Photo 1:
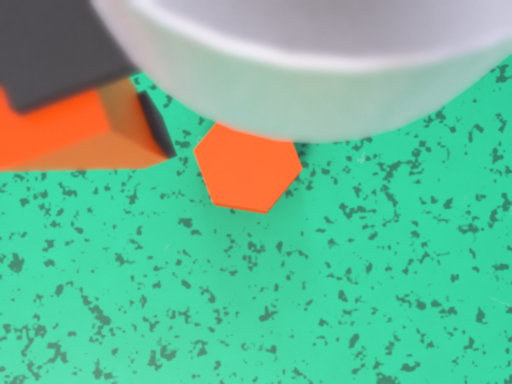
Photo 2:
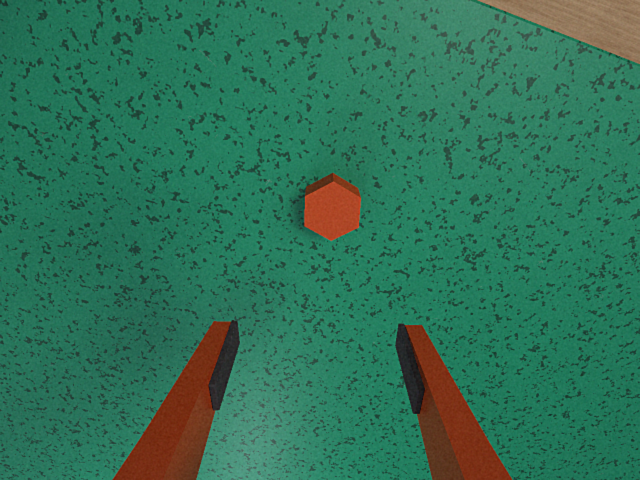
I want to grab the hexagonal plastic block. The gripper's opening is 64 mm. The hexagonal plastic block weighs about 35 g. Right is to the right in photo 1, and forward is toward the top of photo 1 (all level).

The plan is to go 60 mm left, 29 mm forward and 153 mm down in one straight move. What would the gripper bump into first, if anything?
Nothing
